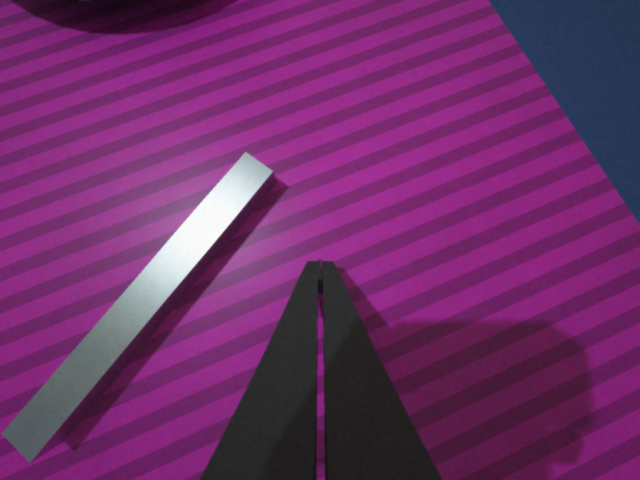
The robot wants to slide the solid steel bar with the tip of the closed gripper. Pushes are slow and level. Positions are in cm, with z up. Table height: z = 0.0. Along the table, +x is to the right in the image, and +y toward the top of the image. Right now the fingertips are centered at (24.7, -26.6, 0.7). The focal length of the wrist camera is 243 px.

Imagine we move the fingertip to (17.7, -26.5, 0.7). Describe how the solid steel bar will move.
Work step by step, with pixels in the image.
The push goes from (320, 266) to (169, 265).
In the image, it goes mostly left.
The center of mass is at (159, 289).
The push's line passes above the center of mass.
Pushing left, above the center of mass, turns it counterclockwise.
Answer: It slides, and turns counterclockwise by about 15° (seen from above).

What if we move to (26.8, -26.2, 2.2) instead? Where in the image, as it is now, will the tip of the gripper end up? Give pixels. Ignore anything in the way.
(373, 255)

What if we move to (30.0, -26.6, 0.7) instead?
(435, 266)

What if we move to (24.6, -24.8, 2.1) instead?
(317, 220)
